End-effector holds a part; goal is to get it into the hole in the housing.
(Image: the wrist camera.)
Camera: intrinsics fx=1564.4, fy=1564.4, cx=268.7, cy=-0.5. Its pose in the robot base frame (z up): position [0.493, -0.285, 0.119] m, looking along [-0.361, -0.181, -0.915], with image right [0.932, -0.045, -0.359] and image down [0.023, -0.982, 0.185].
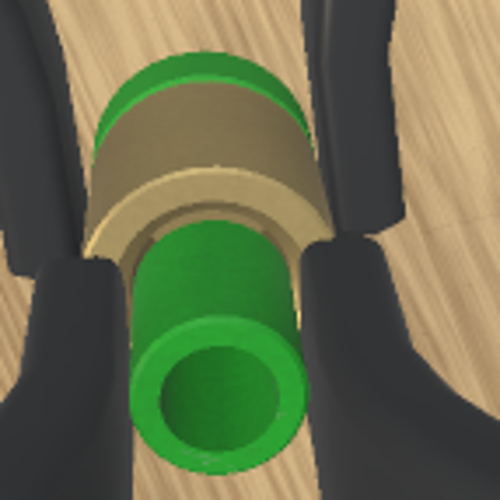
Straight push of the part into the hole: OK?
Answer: Yes. It's lined up and straight, so push it straight in.
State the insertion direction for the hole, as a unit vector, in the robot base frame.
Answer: [-0.41, 0.11, -0.90]
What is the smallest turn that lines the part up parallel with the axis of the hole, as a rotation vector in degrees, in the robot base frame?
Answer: [0, 0, 0]
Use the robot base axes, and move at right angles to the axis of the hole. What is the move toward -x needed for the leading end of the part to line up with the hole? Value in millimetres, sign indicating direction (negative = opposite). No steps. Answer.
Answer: 0
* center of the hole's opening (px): (212, 291)
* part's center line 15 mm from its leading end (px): (218, 382)
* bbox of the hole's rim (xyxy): [130, 217, 292, 363]
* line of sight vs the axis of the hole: 27 deg
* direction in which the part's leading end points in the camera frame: [-0.06, -0.29, 0.95]
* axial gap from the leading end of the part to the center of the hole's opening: 0 mm
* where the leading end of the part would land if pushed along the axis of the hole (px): (212, 292)
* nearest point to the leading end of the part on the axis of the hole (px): (212, 292)
